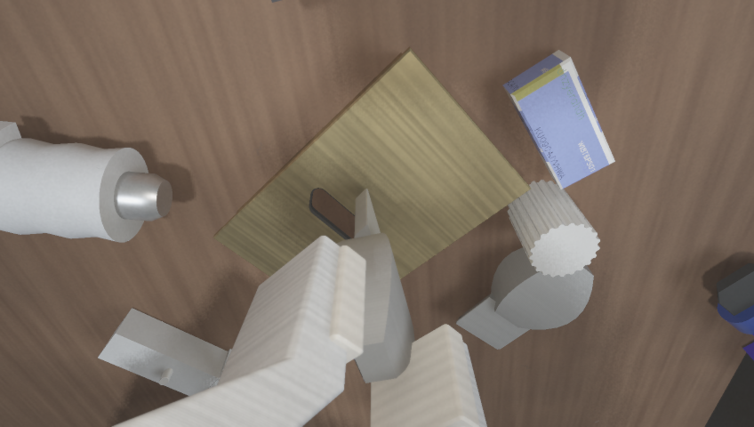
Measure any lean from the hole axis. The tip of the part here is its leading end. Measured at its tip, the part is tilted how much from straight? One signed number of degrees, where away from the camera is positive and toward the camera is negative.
-3°
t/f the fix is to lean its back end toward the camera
true
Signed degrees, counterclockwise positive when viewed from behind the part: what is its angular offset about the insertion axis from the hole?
-30
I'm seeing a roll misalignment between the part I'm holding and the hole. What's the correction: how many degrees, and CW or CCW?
30° CCW
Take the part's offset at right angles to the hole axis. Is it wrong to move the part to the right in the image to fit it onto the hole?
Yes
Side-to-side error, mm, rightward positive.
7.2 mm
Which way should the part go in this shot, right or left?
It should go left.
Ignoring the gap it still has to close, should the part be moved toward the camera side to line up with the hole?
No
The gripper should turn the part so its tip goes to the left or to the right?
So the tip goes to the right.
